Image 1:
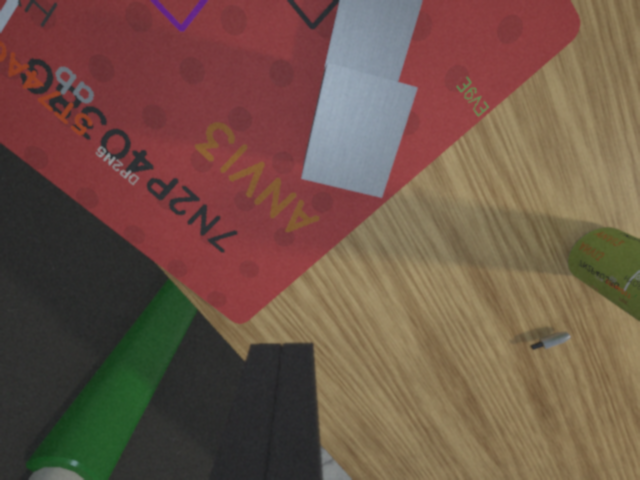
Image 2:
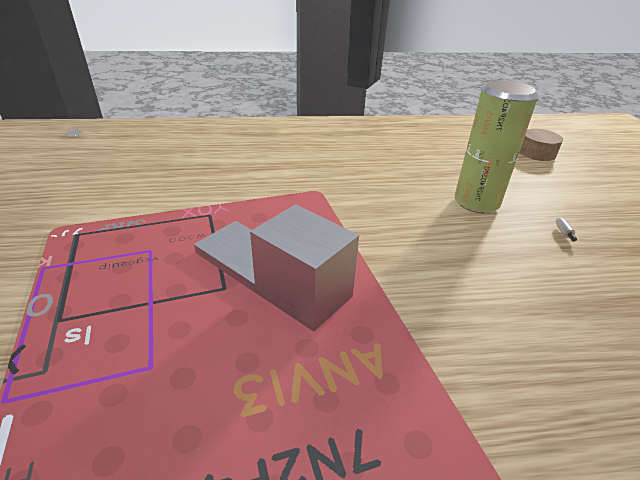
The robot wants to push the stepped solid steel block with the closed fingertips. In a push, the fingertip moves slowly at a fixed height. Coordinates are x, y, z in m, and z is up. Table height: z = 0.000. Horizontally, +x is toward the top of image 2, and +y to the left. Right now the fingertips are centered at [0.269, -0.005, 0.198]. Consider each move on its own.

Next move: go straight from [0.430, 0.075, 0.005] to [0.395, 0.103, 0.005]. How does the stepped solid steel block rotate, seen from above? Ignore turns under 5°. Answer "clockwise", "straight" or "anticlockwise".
anticlockwise

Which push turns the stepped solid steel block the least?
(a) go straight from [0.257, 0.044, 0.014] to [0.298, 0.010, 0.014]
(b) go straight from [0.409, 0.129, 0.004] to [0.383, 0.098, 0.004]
(b)

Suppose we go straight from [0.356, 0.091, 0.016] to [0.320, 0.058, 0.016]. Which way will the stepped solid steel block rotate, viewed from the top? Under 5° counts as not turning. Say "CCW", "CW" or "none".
CCW

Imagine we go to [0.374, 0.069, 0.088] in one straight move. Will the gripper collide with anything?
No.

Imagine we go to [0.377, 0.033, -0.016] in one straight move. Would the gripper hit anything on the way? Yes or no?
Yes

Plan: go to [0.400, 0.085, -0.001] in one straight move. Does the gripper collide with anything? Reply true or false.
true

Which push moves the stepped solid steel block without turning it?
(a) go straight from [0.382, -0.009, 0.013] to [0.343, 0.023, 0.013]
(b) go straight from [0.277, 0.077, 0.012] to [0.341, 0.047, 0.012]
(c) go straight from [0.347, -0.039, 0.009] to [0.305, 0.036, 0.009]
(a)
